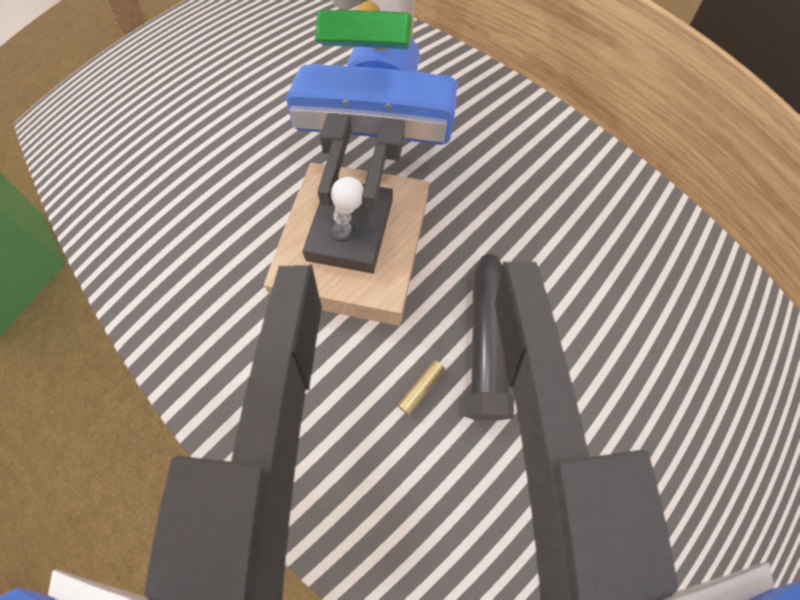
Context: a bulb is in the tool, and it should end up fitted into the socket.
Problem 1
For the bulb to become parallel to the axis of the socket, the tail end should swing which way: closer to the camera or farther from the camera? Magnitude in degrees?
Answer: closer, 1°

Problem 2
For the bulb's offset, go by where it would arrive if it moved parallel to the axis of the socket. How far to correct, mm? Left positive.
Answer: 1 mm

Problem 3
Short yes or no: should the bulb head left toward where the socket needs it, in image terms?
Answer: Yes

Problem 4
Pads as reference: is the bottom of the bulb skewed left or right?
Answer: left

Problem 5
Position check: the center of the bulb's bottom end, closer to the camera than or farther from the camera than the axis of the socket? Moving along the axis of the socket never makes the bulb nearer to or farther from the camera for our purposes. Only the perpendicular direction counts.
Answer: farther

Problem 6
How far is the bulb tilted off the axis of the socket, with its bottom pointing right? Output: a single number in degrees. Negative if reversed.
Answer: -14

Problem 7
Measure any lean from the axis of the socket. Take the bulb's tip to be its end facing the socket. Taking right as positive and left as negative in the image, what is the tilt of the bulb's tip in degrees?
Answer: -14°

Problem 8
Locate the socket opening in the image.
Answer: (341, 228)

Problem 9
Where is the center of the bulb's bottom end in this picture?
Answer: (341, 217)

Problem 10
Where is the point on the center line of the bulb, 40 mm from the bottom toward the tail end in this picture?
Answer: (350, 184)

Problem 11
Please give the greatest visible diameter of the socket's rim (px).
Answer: 19 px

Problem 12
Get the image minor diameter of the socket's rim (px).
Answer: 16 px

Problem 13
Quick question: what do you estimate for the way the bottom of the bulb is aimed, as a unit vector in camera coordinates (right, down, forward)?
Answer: [-0.25, 0.43, 0.87]

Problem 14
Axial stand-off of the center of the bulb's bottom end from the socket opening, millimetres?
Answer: 10 mm

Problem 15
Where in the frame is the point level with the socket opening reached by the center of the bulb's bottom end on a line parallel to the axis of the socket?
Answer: (343, 224)

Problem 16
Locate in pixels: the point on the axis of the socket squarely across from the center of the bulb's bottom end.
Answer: (340, 222)
